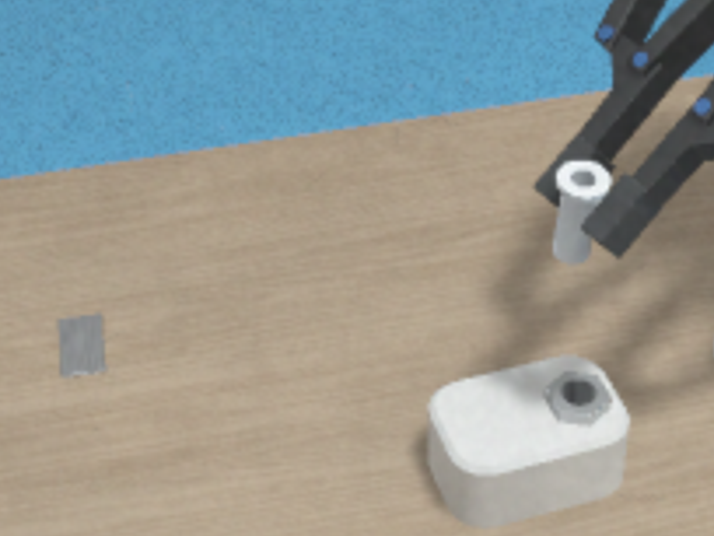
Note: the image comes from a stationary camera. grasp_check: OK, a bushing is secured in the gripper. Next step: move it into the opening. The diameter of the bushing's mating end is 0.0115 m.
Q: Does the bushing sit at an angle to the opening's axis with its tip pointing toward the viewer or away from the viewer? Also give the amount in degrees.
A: 4.2° away
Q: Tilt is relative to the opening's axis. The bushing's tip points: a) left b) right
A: a
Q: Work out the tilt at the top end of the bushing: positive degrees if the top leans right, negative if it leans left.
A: +3.8°
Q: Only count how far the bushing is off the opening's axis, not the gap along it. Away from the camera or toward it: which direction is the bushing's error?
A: Toward the camera.
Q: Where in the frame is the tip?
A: [571, 250]
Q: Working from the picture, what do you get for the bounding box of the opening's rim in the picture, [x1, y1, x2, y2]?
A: [560, 379, 596, 405]
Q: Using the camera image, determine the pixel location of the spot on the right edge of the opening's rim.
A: [596, 394]
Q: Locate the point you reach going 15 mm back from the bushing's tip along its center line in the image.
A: [577, 215]
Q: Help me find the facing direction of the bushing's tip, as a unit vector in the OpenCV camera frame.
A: [-0.06, 0.72, 0.69]
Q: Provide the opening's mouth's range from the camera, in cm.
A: 57.8 cm
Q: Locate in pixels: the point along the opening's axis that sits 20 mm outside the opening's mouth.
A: [582, 348]
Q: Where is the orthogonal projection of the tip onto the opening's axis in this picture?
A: [590, 244]
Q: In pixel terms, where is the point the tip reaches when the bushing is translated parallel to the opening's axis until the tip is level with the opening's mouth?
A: [560, 398]
